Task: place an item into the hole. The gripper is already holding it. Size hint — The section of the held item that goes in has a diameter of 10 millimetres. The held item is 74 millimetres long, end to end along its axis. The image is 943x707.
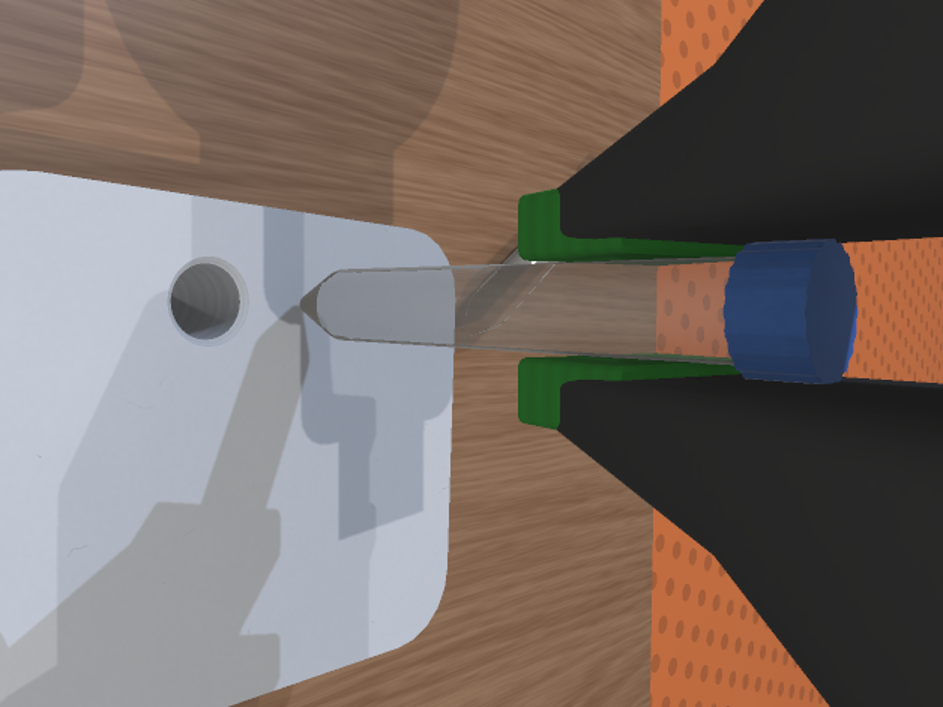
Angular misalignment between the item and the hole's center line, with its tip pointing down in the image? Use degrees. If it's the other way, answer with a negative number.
-1
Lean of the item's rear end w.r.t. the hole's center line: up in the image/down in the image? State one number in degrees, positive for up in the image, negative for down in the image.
-1
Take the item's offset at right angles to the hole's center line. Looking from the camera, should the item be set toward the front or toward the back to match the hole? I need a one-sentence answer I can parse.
It should be set toward the front.
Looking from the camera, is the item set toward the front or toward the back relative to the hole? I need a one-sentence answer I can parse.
It is set toward the back.
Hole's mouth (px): (209, 301)
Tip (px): (306, 304)
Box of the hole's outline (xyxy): [174, 263, 243, 339]
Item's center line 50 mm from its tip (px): (591, 308)
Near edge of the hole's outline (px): (174, 301)
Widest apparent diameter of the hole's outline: 77 px
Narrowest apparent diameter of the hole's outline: 69 px
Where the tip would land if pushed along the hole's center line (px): (299, 304)
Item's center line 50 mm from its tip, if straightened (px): (591, 303)
